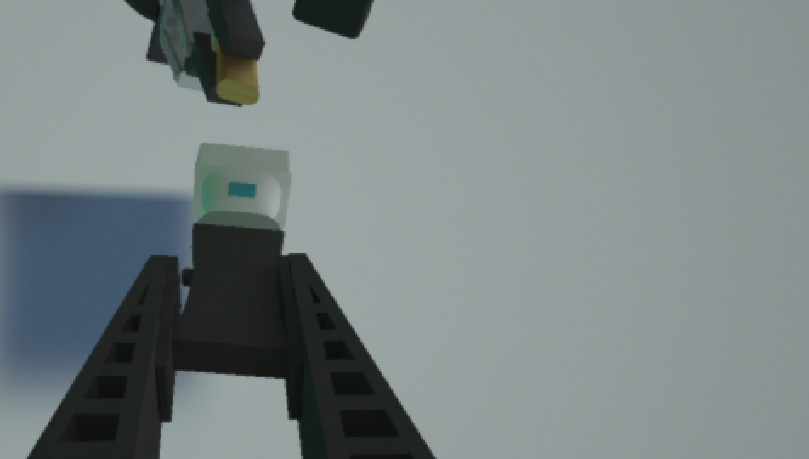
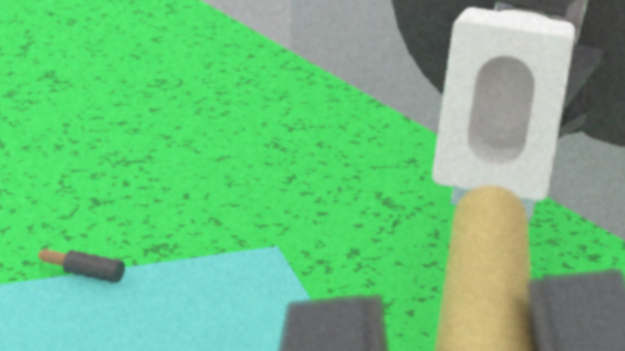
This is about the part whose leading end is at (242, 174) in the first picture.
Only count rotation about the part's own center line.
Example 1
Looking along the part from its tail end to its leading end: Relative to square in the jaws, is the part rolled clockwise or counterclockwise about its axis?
clockwise
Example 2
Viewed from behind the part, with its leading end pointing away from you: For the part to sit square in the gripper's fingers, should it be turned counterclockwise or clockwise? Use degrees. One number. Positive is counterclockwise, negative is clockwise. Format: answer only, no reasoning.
5
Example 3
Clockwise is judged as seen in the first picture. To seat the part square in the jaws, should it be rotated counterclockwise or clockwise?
counterclockwise
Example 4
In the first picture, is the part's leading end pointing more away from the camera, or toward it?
away
